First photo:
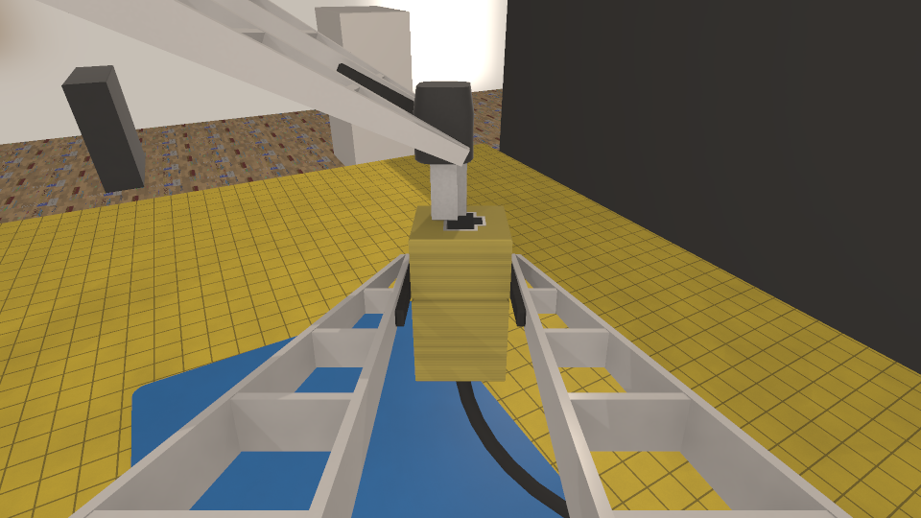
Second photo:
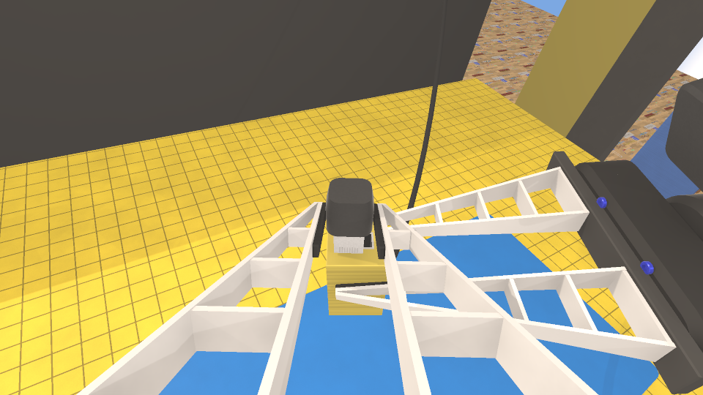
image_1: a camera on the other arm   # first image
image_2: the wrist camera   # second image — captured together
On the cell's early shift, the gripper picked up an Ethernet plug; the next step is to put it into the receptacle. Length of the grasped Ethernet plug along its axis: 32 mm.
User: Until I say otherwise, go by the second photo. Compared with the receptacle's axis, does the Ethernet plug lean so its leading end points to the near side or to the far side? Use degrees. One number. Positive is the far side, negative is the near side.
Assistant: 0
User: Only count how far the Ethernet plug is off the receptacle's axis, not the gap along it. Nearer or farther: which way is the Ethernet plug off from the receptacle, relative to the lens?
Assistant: Nearer
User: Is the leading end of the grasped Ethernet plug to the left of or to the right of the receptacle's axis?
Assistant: Left
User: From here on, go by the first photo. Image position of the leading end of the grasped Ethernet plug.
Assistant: (445, 212)
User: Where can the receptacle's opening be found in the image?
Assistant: (460, 220)
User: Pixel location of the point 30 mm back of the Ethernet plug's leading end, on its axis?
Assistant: (444, 93)
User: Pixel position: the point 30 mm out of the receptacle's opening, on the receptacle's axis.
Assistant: (460, 99)
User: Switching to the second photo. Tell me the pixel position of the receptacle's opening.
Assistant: (357, 240)
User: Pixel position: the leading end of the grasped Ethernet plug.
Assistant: (348, 246)
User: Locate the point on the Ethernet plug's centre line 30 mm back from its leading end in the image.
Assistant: (350, 194)
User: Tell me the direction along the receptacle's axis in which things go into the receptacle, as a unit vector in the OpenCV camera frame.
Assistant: [-0.02, 0.70, 0.72]
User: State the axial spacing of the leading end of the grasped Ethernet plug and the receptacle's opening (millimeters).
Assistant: 0.9 mm
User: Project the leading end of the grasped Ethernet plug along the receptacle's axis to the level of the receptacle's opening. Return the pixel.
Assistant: (348, 248)
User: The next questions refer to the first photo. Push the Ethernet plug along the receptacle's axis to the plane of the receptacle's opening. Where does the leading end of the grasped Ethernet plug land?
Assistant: (445, 216)
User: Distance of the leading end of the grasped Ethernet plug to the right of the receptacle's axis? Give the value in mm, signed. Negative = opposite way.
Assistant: -3.8
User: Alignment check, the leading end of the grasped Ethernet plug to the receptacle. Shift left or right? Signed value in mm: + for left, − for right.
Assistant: -3.8
